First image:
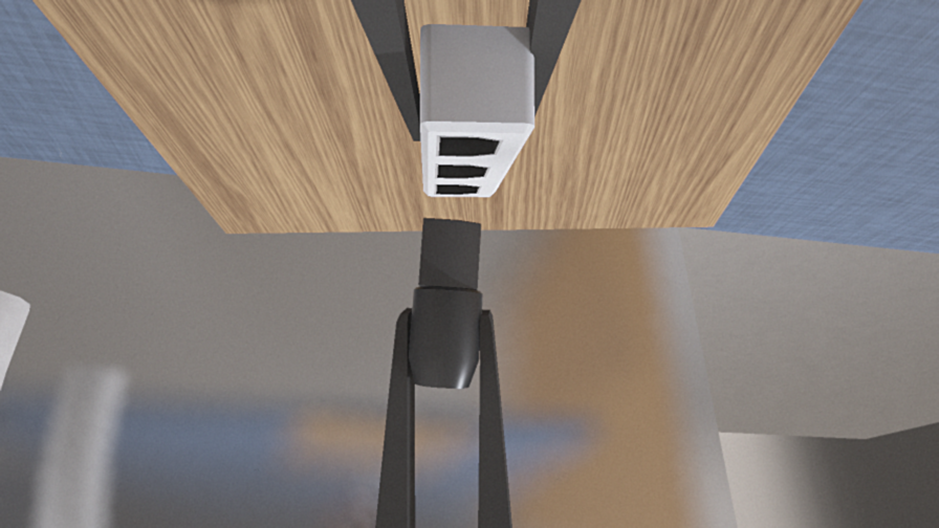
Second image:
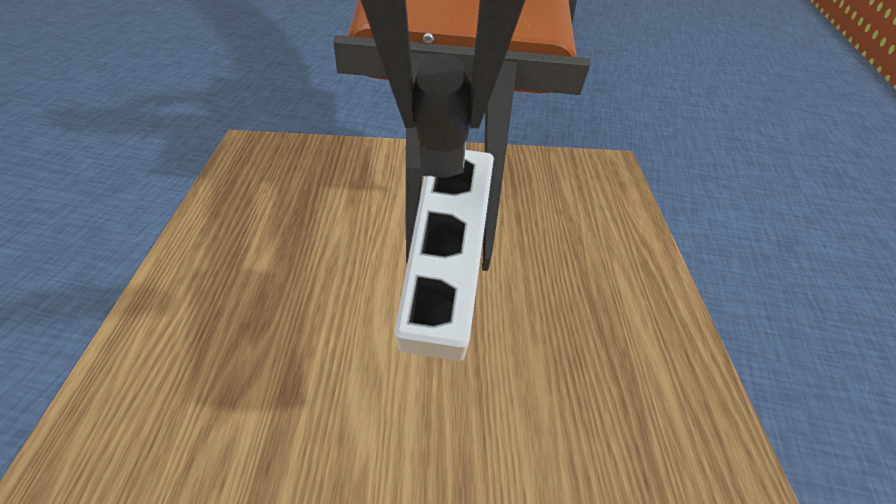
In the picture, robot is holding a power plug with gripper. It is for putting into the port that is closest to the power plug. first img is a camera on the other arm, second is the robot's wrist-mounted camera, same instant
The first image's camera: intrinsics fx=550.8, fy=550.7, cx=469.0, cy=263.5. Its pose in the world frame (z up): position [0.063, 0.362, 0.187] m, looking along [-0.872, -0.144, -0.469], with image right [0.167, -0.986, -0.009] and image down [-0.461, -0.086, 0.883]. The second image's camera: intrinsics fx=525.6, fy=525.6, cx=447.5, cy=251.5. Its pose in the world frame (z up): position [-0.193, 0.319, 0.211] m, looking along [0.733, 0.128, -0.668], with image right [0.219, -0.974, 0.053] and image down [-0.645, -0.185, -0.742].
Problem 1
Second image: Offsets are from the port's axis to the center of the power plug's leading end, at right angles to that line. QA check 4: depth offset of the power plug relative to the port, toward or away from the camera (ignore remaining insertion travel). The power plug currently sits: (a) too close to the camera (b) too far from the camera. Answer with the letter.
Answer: a

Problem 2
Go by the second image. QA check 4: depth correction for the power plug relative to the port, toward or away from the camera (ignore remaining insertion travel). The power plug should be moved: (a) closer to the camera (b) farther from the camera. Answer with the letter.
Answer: b

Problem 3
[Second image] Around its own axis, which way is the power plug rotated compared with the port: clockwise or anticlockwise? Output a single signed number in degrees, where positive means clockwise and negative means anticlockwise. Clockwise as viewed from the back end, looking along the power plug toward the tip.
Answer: -2.9

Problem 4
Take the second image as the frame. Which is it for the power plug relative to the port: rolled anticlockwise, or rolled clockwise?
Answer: anticlockwise

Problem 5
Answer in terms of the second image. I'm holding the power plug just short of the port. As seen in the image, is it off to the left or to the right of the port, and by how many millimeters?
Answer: To the left, 4 mm

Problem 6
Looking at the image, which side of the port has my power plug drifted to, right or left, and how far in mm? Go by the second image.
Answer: Left, 4 mm

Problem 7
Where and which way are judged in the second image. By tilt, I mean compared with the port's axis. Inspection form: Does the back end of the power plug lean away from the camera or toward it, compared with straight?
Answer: The back end leans 2.6° away from the camera.

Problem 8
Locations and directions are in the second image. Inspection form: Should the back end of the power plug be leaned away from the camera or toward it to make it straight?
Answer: The back end should be leaned 2.6° toward the camera.

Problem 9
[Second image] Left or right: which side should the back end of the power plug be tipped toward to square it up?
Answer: Right

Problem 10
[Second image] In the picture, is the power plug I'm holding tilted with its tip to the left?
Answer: No
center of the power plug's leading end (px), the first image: (452, 225)
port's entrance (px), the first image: (468, 147)
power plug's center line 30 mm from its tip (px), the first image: (444, 353)
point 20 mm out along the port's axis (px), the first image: (468, 233)
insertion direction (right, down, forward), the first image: [0.00, -1.00, 0.07]
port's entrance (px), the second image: (454, 175)
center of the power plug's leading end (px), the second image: (444, 157)
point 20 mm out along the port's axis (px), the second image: (457, 142)
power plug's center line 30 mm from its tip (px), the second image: (441, 92)
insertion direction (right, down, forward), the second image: [-0.04, 0.40, 0.91]
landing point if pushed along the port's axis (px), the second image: (443, 185)
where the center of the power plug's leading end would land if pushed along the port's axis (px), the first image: (452, 152)

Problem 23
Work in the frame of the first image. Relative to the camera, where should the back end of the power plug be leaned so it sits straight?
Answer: Away from the camera

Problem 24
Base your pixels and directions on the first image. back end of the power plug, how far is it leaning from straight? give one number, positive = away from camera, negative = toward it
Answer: -2.5°
